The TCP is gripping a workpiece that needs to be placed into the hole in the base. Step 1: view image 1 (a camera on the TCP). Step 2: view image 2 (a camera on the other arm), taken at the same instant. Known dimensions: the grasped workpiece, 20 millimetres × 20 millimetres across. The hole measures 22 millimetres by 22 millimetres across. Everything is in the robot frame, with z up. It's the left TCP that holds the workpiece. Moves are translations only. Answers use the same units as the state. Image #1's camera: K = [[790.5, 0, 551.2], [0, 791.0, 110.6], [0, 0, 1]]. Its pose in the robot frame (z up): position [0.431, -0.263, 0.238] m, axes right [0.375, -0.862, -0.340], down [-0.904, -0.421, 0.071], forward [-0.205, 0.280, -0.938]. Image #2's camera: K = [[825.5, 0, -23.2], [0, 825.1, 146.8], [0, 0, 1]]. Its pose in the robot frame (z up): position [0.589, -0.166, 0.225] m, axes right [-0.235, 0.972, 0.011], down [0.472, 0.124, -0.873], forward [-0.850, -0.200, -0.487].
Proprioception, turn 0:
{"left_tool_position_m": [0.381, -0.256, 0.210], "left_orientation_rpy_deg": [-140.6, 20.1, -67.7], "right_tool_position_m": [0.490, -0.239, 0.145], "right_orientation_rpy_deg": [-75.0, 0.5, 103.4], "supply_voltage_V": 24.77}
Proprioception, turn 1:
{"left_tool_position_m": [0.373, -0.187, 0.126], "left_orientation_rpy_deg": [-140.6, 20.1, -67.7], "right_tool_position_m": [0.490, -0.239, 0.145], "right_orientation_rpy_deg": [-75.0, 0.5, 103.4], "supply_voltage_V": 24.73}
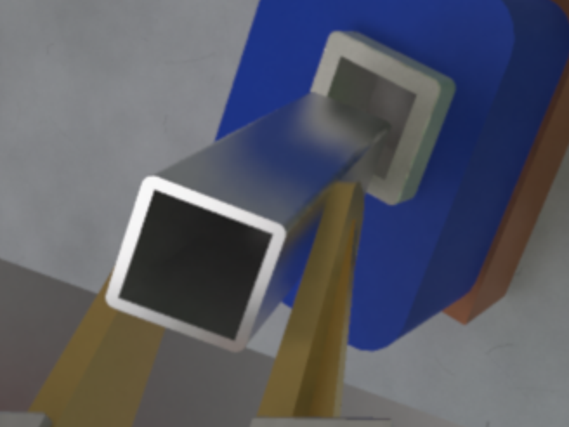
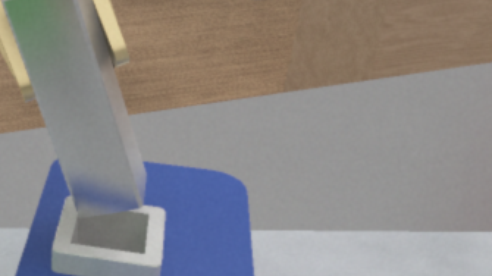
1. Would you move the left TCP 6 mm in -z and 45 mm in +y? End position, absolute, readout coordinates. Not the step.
[0.373, -0.142, 0.120]

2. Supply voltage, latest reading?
24.73 V
